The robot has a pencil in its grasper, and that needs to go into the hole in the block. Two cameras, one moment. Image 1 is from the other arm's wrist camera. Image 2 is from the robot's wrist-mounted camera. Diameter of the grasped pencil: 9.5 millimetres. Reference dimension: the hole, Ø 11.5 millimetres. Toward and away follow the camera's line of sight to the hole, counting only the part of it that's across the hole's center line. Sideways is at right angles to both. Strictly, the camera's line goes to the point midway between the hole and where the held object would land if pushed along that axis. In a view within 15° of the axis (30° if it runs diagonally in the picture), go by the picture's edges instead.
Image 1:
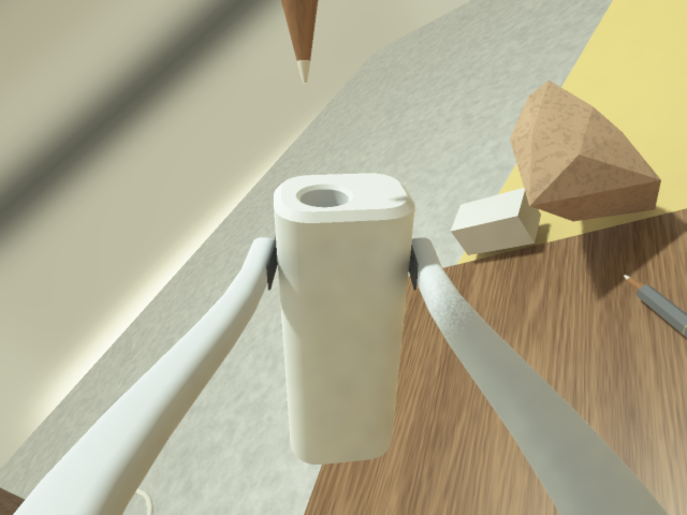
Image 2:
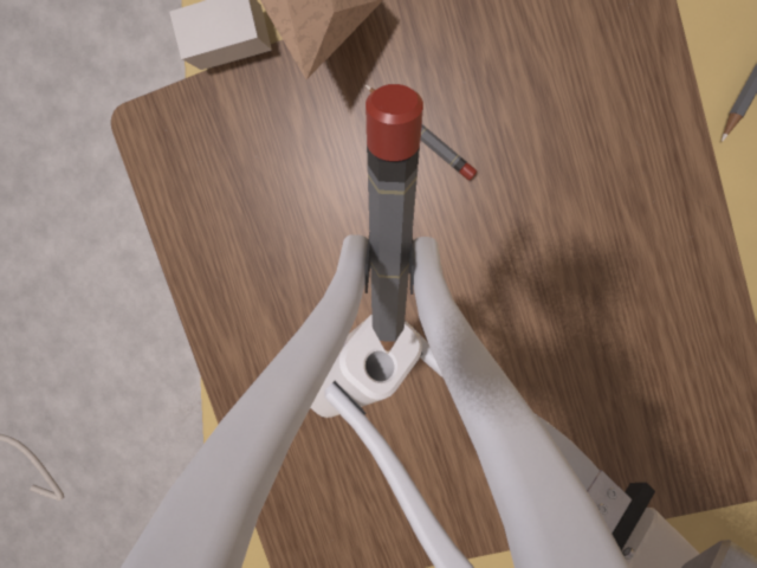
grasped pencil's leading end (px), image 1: (305, 83)
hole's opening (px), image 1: (324, 195)
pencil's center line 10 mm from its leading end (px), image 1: (301, 33)
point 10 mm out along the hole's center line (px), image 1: (324, 153)
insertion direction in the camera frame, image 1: [-0.01, 0.86, 0.52]
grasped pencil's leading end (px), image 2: (387, 352)
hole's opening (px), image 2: (380, 365)
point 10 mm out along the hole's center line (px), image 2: (389, 360)
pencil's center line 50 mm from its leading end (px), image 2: (389, 269)
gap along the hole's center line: 24 mm
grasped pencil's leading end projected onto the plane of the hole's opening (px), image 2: (366, 365)
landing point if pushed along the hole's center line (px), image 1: (308, 188)
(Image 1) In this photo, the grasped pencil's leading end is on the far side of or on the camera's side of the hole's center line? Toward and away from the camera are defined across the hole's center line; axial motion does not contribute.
far side
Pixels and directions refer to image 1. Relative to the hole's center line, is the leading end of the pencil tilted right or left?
right
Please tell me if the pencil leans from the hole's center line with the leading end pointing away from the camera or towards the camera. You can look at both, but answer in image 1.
towards
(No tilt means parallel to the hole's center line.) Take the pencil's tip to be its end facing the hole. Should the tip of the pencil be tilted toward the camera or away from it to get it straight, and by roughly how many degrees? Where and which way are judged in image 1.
Away from the camera, 21.8°
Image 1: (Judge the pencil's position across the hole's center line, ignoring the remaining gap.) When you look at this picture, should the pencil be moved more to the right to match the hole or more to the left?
right
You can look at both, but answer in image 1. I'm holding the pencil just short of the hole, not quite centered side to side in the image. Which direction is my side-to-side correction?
Rightward.
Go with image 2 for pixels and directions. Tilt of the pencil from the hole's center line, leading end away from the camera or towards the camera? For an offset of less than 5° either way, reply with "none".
away
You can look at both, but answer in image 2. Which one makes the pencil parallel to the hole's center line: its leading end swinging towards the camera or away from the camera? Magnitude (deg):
towards, 9.6°
